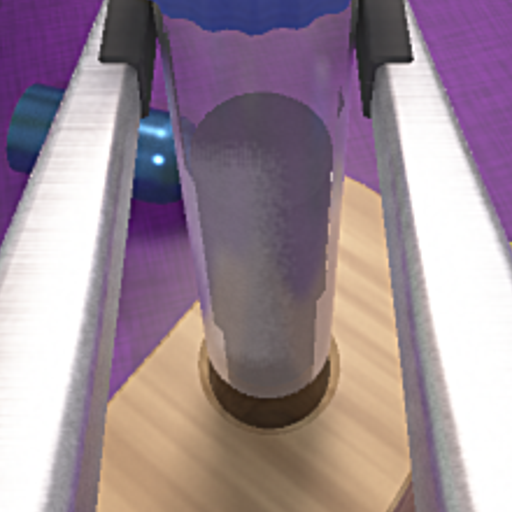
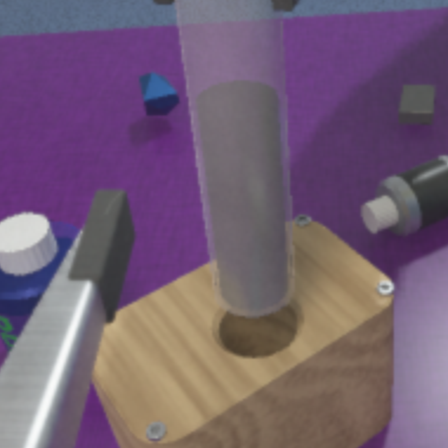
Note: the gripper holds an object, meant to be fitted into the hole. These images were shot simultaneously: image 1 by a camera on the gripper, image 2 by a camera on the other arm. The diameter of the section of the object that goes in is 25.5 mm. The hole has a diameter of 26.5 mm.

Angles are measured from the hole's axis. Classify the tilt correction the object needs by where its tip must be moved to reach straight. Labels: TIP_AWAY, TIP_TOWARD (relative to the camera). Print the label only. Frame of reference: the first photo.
TIP_TOWARD
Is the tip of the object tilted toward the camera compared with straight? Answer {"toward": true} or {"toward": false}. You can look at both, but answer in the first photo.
{"toward": false}
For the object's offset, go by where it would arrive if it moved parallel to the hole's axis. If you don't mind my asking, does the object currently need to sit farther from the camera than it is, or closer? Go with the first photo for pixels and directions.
farther
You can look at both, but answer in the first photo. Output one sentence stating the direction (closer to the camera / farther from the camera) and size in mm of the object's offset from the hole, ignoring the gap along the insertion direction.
The object is 1.0 mm closer to the camera.
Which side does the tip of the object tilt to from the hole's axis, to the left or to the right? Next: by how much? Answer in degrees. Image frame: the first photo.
1° right
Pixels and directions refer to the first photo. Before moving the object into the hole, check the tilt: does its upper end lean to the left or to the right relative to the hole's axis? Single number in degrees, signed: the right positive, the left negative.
-1
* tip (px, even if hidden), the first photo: (268, 335)
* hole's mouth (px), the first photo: (269, 361)
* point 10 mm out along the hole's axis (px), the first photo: (269, 339)
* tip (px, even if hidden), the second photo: (254, 291)
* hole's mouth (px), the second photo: (257, 322)
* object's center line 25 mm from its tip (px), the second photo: (249, 228)
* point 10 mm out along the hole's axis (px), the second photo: (254, 300)
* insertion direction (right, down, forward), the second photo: [0.07, 0.77, 0.64]
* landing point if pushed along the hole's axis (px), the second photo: (259, 319)
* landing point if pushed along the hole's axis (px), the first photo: (267, 366)
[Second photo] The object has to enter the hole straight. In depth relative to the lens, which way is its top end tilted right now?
Away from the lens
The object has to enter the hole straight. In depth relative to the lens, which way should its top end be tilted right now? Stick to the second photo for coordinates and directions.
Toward the lens
